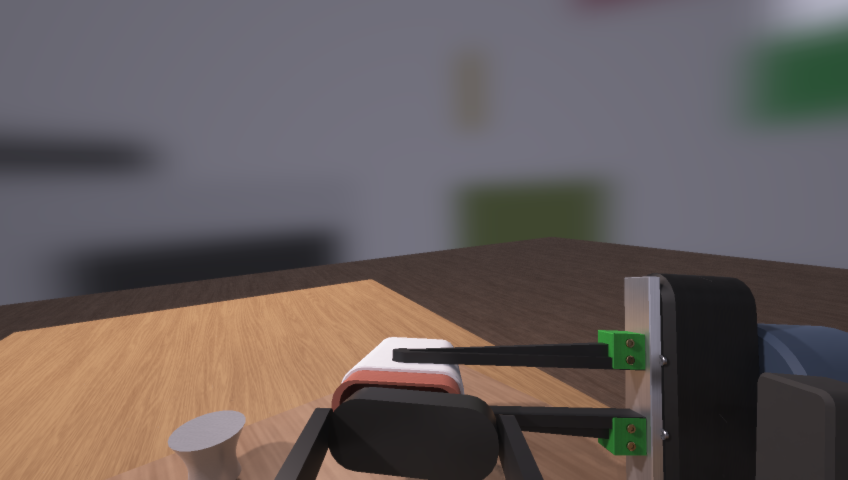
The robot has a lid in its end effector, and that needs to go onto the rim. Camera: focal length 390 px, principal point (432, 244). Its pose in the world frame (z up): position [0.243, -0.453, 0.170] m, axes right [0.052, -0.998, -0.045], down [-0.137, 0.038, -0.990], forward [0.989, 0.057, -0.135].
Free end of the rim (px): (396, 407)
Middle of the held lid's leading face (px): (418, 423)
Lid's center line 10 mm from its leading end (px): (413, 433)
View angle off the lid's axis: 20 deg
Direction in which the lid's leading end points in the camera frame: [0.13, 0.11, 0.99]
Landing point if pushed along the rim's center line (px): (420, 411)
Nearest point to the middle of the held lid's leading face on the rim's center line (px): (392, 418)
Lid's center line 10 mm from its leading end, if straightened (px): (416, 433)

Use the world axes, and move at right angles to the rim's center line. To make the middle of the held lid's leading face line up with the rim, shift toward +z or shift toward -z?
+z

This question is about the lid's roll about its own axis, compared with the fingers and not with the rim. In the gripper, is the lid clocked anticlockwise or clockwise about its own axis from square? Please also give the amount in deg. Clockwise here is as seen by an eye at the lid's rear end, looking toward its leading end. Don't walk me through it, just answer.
0 deg

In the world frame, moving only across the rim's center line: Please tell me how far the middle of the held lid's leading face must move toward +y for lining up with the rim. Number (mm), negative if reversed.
9.0

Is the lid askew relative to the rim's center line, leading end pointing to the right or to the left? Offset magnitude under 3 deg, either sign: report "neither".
Right

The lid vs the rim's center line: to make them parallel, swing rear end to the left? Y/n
No

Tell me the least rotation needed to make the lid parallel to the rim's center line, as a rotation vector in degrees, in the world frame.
[1, 0, 6]

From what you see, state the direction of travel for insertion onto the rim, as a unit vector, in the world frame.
[0.97, 0.04, -0.25]

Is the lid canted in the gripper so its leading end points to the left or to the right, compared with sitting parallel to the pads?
Right

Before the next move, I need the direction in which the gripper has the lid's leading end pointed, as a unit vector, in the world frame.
[0.97, -0.06, -0.24]
